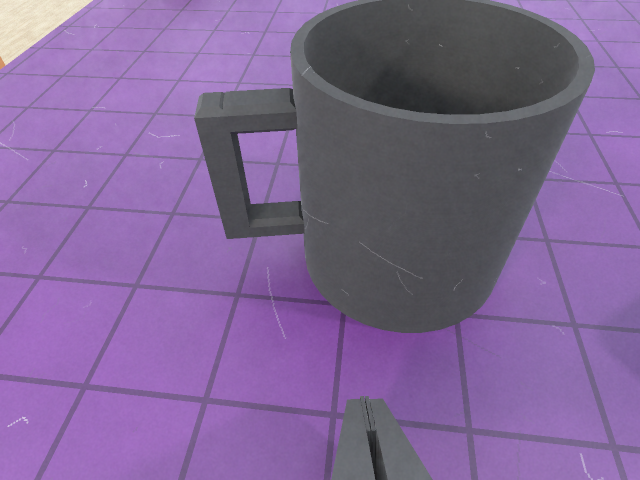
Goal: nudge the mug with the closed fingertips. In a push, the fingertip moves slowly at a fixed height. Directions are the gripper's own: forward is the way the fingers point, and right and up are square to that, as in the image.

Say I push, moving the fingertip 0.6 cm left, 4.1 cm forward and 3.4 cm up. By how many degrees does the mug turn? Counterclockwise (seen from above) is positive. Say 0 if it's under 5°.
-12

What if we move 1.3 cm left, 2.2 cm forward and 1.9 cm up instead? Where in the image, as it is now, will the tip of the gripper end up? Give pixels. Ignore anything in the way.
[315, 330]
